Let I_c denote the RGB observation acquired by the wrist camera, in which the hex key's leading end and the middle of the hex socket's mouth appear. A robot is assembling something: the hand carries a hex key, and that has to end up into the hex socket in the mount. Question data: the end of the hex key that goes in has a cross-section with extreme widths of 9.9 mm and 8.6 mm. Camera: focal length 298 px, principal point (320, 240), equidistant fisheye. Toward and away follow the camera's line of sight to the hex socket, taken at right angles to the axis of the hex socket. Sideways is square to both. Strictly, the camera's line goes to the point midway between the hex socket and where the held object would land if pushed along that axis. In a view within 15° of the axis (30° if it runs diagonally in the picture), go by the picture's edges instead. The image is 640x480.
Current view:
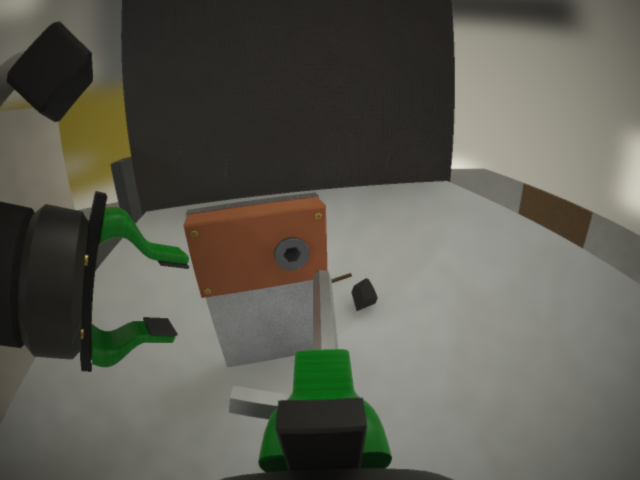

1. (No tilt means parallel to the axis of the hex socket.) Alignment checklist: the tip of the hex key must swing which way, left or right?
left
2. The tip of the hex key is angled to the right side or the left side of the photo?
It is angled to the right side.
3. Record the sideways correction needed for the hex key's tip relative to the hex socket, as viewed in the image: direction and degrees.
Left, 14°
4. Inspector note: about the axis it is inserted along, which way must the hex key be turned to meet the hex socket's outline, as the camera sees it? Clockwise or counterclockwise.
counterclockwise
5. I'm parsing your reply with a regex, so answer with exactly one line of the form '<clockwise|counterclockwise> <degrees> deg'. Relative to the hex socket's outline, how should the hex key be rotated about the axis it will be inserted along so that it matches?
counterclockwise 13 deg
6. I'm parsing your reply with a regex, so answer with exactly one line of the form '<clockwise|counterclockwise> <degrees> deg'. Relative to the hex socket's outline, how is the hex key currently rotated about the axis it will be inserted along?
clockwise 13 deg
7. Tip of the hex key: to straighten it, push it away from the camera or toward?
Toward
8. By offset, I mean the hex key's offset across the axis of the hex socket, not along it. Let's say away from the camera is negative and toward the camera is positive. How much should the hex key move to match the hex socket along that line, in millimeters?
+8.1 mm
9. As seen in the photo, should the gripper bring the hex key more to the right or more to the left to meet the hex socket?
It should bring it more to the left.
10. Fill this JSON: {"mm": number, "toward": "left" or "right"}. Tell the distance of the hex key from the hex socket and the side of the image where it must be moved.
{"mm": 9.5, "toward": "left"}
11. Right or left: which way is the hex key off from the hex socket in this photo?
It's off to the right.
